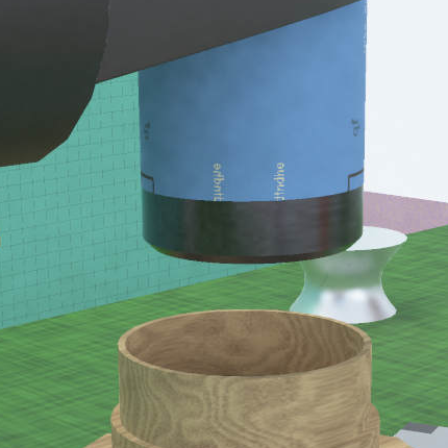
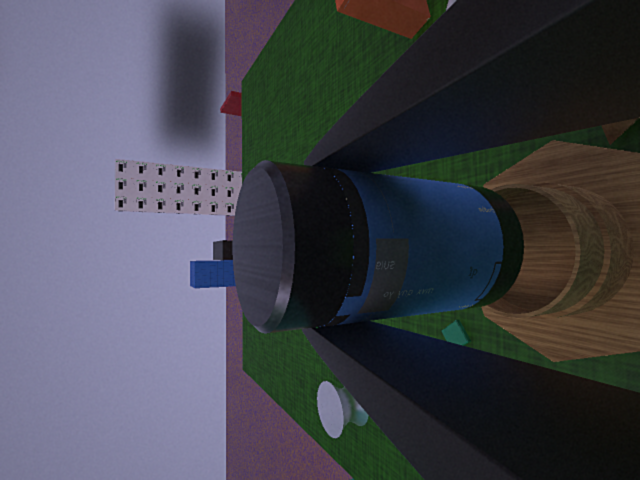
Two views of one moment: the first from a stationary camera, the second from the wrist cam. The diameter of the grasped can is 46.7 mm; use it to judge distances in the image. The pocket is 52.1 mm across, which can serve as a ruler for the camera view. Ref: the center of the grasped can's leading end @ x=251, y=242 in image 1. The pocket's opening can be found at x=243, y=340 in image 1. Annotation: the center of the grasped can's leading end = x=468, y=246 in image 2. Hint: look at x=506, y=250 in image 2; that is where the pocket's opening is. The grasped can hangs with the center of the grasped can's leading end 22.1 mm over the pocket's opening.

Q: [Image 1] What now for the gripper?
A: It's lined up and straight, so push it straight in.
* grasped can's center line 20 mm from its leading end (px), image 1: x=251, y=148
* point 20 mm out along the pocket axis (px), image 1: x=243, y=251
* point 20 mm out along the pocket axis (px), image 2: x=474, y=250
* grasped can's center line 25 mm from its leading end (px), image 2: x=421, y=246
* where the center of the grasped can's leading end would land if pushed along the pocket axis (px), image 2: x=504, y=246
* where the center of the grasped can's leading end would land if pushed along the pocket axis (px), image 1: x=252, y=341
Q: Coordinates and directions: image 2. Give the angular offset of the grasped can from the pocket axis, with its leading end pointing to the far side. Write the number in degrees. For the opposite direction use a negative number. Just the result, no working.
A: 0
